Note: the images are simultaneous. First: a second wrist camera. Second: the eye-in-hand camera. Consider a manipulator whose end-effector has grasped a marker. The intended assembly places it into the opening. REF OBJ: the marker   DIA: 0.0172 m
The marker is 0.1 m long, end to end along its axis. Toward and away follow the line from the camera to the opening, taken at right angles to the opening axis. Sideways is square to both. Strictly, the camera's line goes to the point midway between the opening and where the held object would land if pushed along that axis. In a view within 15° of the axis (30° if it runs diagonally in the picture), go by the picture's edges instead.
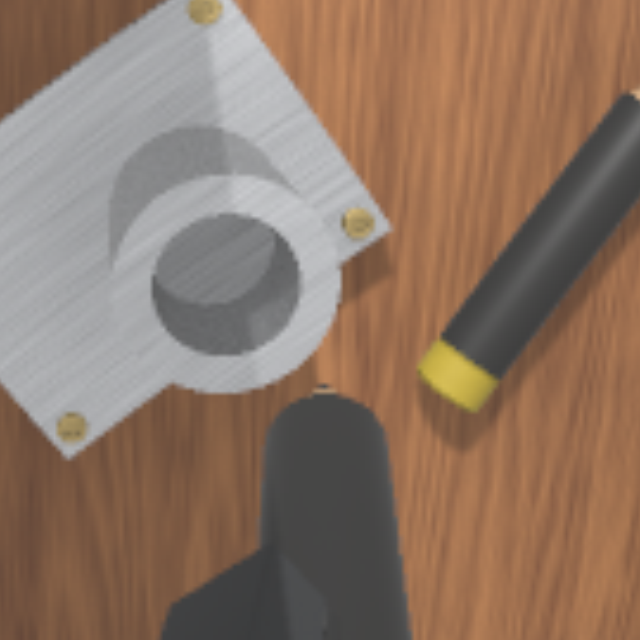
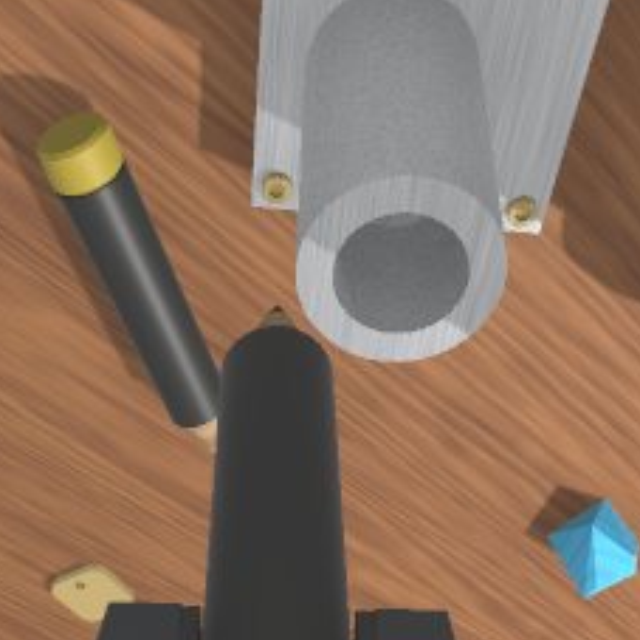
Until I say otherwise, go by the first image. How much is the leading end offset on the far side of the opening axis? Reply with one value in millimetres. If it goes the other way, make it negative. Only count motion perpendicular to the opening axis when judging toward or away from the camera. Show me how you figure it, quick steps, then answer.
The first image: leading end at [324, 389], opening at [226, 286]
The second image: leading end at [277, 310], opening at [400, 276]
Let g be the gap along the axis, d the offset away from the first image's camera, and s the offset to the right in the first image
s ≈ 6.8 mm
In the first image it looks 20.4 mm out along the axis: 0.26 g + 0.96 d - 0.07 s = 20.4
In the second image it looks 3.7 mm out along the axis: 0.57 g - 0.32 d + 0.75 s = 3.7
Solving: g = 8.5 mm, d = 19.5 mm
Answer: 19.5
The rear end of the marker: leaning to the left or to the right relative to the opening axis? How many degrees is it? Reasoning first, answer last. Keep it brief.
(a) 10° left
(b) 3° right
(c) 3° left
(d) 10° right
Leading end at [324, 389]
50 mm back along its center line: [329, 554]
If it were straight, that would be at [393, 524]
The difference has a component of 71.4 px to the left
At about 8.4 px/mm, that's 71.4 / 8.4 = 8.5 mm
Its rear end leans asin(8.5 / 50) = 10° that way, so its leading end points to the right
Answer: a
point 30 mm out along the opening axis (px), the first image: [248, 340]
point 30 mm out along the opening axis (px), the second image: [406, 396]
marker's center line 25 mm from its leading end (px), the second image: [277, 391]
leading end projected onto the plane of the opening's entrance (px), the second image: [279, 280]
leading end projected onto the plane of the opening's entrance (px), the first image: [315, 373]
